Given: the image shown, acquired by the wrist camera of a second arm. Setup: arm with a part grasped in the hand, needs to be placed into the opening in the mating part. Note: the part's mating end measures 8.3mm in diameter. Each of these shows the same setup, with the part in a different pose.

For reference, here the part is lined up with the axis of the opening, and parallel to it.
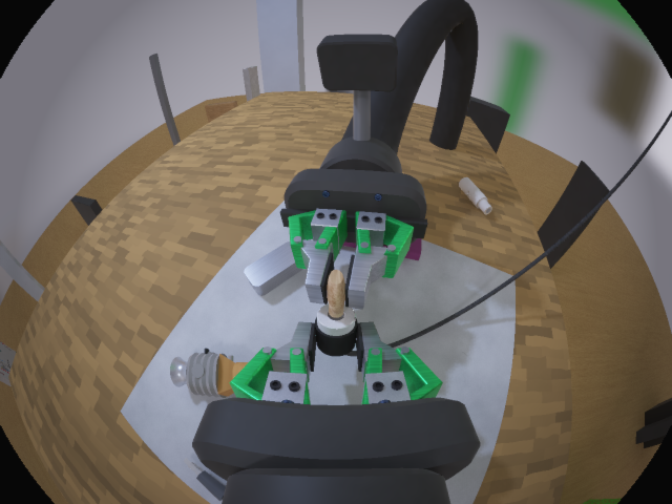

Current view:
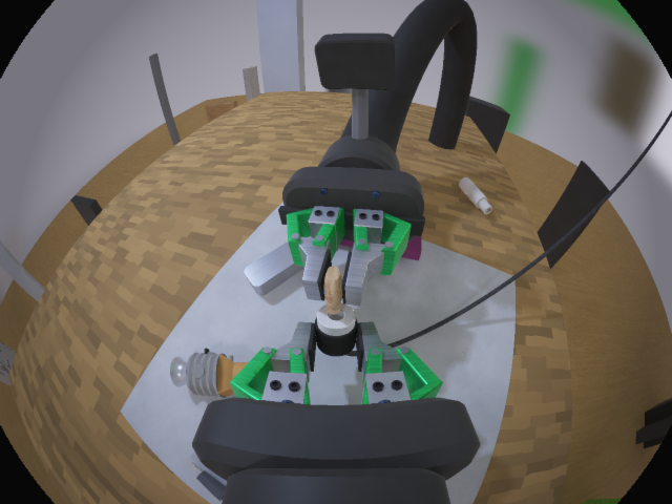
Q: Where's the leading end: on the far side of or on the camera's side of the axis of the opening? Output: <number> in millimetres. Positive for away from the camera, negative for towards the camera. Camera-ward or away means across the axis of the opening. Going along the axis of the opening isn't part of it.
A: 1
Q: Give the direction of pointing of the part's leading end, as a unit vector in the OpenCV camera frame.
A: [0.00, 0.88, 0.47]

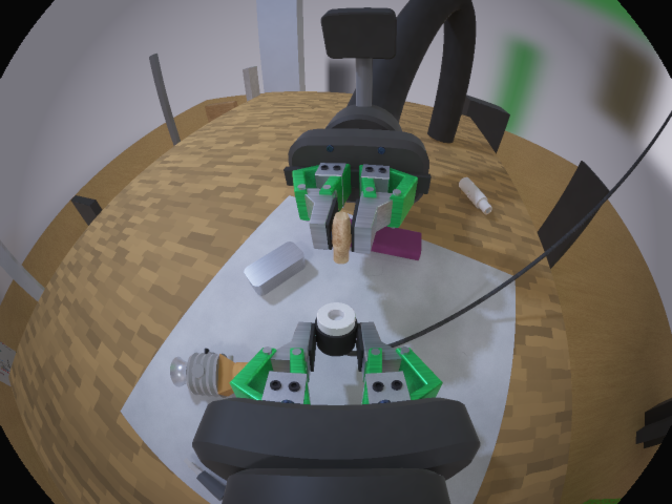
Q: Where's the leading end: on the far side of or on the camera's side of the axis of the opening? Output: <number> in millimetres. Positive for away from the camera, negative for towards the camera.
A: 11
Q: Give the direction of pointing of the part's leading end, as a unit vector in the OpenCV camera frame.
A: [-0.01, 0.89, 0.46]

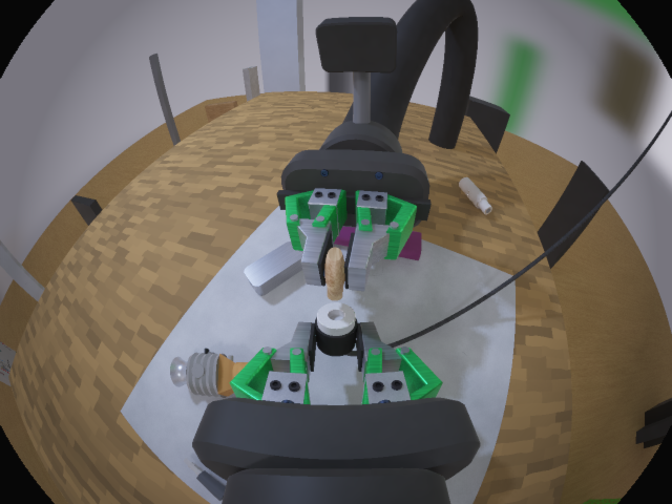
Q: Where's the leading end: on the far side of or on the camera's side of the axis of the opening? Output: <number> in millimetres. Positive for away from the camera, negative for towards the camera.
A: -2
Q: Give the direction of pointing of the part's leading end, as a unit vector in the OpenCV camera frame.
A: [0.00, 0.88, 0.47]
